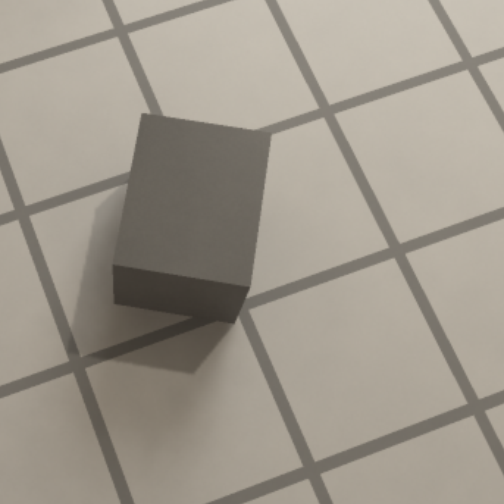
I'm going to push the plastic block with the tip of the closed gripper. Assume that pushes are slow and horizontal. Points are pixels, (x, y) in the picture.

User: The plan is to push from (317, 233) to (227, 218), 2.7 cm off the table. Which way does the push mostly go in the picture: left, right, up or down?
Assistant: left

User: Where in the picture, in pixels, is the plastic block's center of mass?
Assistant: (189, 221)

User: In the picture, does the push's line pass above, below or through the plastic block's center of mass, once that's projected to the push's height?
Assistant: Through it

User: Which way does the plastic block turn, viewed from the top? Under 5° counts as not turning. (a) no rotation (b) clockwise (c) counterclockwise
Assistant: a
